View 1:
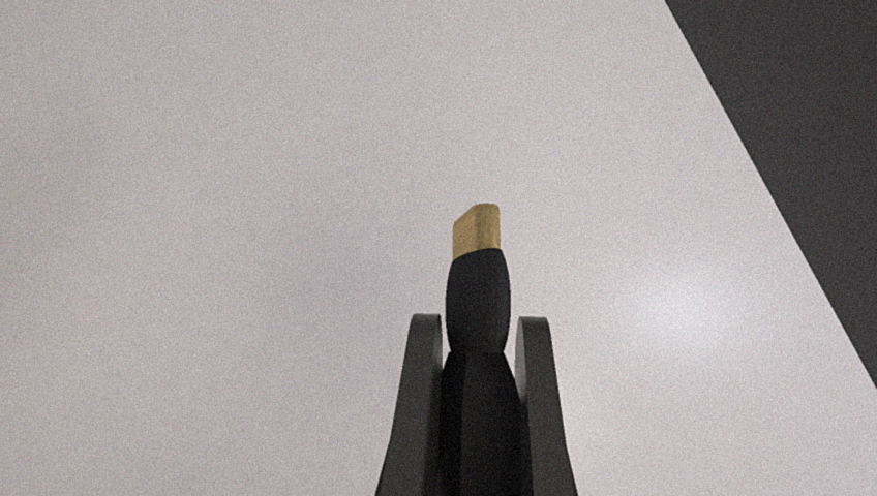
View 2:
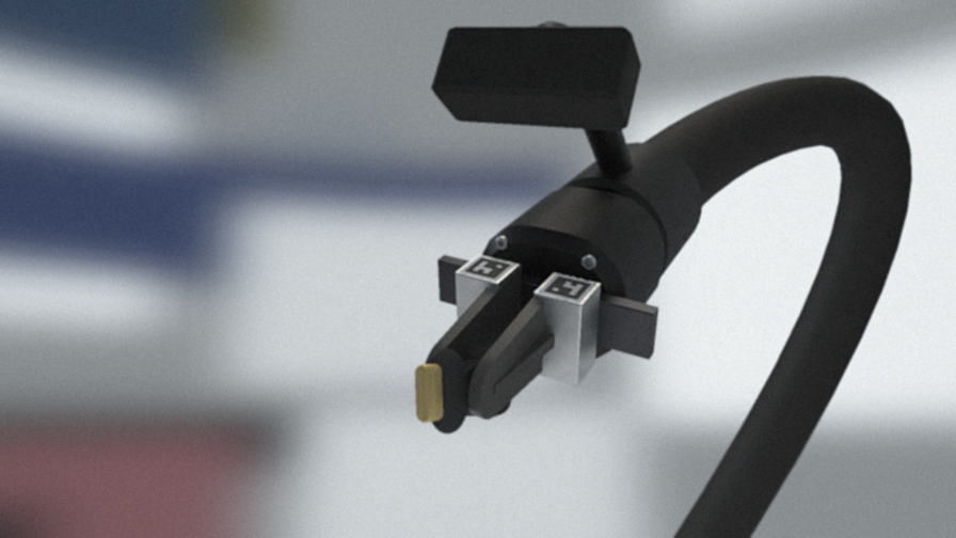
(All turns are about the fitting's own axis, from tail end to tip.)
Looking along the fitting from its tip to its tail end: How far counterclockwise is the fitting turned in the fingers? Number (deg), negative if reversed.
19

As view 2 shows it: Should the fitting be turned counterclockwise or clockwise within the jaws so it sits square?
clockwise
